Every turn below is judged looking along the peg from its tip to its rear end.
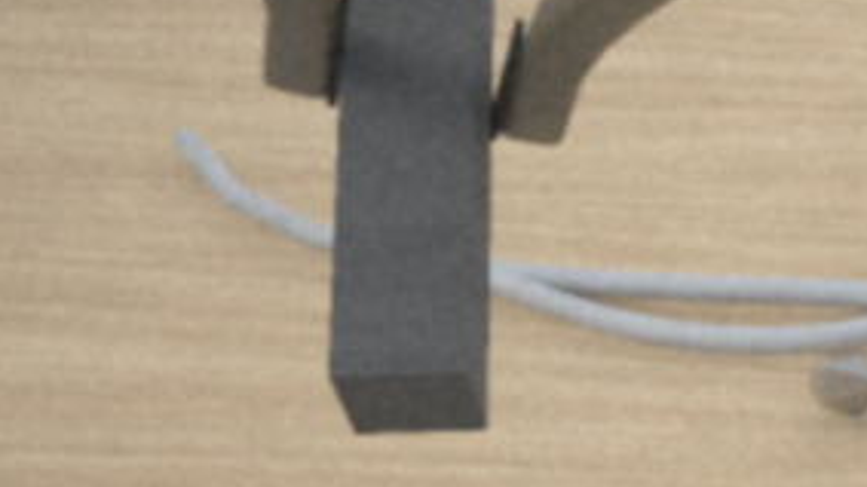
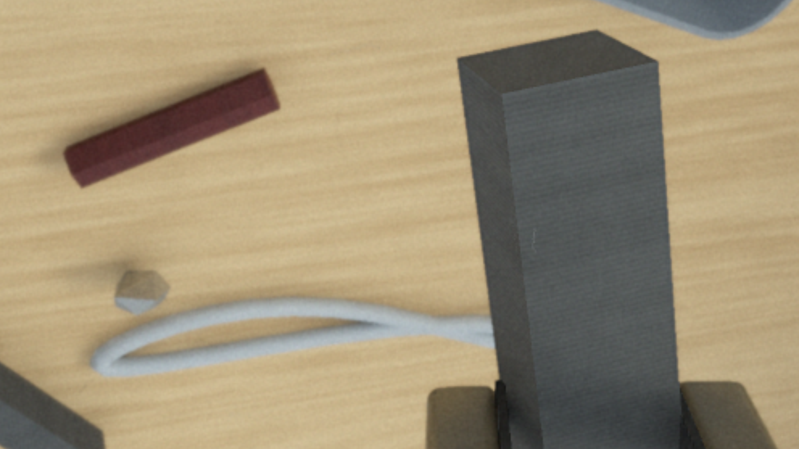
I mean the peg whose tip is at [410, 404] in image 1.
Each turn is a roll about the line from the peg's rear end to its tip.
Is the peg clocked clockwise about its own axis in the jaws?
No
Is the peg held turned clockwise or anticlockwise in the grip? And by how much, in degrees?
Anticlockwise, 15°
